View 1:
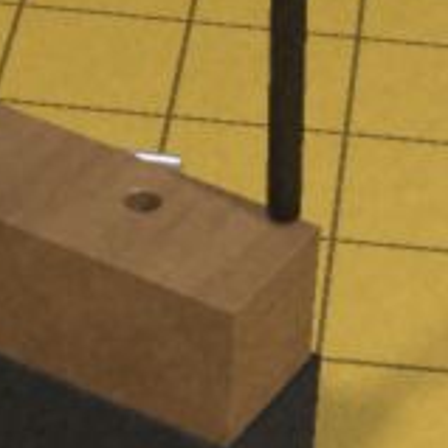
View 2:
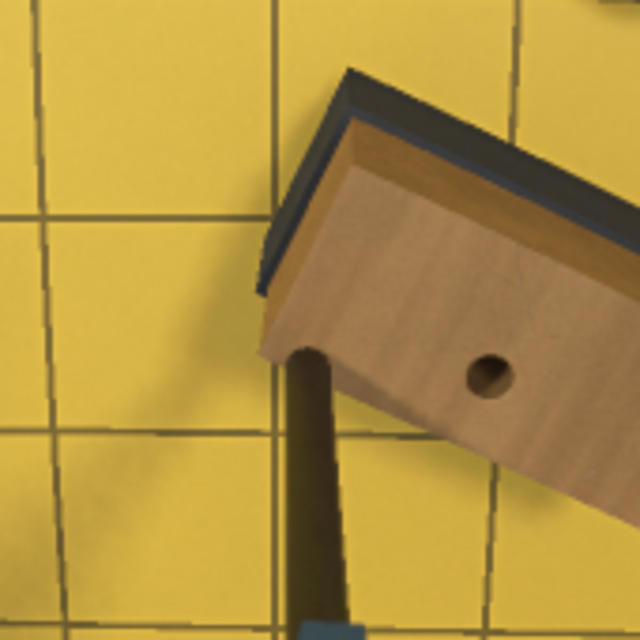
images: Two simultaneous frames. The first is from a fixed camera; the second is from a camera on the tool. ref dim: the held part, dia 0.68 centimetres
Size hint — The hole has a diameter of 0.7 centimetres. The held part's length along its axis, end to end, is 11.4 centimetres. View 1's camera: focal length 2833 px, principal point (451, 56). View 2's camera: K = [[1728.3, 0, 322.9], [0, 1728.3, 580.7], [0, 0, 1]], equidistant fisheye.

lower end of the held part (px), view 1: (283, 212)
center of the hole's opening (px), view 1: (143, 200)
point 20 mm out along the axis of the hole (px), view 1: (146, 114)
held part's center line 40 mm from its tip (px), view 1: (287, 39)
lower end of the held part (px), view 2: (307, 369)
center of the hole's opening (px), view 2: (490, 378)
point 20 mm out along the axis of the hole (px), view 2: (500, 430)
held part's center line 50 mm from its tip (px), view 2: (312, 505)
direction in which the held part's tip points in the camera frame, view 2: [-0.02, -0.44, 0.90]
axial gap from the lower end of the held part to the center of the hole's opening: 0.0015 m
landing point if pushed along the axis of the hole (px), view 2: (307, 365)
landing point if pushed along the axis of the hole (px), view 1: (283, 218)

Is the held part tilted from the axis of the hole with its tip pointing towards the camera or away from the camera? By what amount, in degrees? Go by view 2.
away, 1°

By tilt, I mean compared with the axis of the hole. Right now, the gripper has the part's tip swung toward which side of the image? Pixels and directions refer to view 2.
Left

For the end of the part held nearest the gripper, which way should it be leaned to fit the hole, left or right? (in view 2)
left

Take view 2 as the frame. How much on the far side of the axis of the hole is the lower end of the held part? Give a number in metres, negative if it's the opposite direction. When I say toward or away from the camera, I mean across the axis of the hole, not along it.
-0.0039

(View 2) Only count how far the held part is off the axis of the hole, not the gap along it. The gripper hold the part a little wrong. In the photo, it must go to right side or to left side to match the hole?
Right side

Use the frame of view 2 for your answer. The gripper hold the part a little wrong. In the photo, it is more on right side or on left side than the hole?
Left side

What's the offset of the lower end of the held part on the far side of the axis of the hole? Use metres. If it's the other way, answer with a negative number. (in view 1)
-0.0035

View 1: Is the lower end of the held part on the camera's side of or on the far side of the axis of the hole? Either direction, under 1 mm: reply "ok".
camera's side
